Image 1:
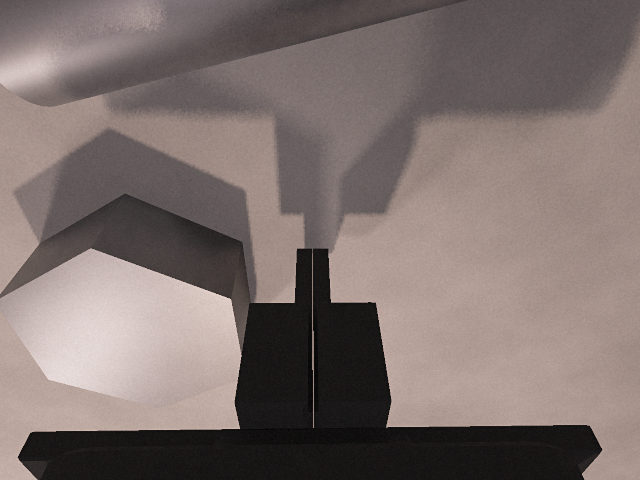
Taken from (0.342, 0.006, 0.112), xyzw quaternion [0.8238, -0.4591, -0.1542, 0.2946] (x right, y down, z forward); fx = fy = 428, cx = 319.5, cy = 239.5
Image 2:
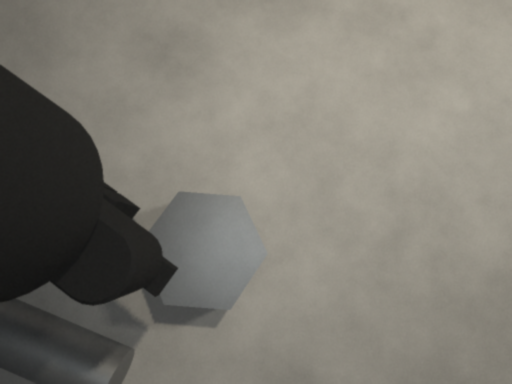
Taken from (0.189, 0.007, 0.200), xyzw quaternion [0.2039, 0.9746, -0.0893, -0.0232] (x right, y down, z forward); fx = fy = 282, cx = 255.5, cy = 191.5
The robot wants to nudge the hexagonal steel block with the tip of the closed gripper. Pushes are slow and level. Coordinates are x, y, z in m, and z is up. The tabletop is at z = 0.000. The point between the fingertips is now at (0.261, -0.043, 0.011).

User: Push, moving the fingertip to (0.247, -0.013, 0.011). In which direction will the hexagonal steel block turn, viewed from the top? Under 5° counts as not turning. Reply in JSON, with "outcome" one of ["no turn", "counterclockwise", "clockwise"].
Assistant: {"outcome": "counterclockwise"}
